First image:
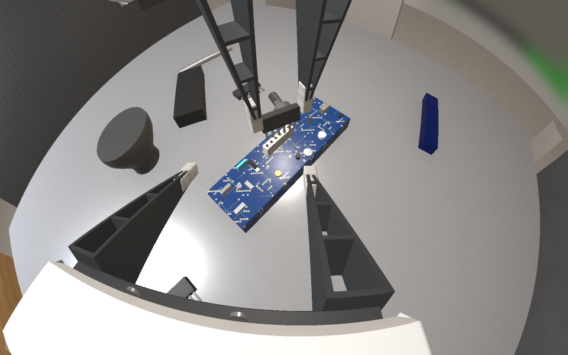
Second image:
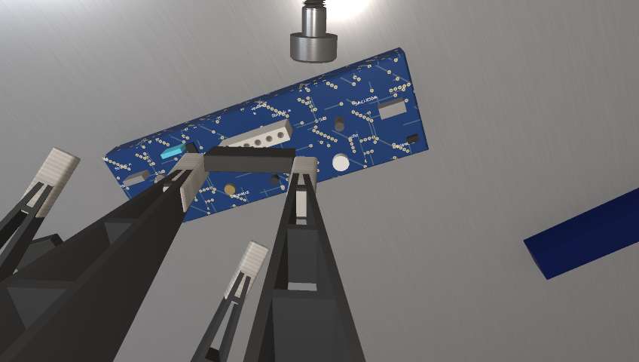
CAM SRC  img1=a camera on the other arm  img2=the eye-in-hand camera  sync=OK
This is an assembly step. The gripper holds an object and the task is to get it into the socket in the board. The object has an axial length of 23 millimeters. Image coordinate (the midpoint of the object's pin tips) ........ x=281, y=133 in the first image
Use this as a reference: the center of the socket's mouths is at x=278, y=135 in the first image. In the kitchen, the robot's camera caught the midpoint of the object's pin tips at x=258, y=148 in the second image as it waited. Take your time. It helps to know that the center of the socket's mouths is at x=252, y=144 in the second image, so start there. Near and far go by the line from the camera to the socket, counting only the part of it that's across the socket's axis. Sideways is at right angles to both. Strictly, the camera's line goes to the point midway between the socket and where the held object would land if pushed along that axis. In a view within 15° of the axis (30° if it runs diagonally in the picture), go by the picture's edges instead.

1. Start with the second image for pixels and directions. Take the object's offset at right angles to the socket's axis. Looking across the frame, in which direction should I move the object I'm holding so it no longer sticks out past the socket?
To the left.

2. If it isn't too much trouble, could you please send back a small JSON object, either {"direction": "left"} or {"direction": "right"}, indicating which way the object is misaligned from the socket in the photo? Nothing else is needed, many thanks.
{"direction": "right"}

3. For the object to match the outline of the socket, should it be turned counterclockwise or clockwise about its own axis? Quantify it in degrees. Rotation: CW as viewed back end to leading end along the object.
21° counterclockwise

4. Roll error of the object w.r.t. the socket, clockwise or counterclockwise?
Clockwise

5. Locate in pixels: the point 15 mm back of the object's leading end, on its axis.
x=252, y=158

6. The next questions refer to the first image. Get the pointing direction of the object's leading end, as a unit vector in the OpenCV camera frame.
[0.07, 0.56, 0.82]

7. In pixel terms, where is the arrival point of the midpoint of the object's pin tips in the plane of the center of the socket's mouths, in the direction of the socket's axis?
x=281, y=135

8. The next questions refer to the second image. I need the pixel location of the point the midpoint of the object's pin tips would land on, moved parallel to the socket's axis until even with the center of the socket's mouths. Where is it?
x=259, y=146

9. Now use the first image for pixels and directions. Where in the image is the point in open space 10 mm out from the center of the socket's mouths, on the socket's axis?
x=277, y=128

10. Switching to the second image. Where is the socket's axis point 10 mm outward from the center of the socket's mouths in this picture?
x=247, y=154

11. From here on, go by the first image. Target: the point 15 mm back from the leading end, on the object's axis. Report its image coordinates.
x=280, y=119

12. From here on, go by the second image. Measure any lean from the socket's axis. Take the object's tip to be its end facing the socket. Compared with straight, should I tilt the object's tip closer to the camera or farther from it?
Closer to the camera.

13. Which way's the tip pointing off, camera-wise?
Away from the camera.

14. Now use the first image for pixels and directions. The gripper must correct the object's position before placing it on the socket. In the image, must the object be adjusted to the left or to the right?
To the left
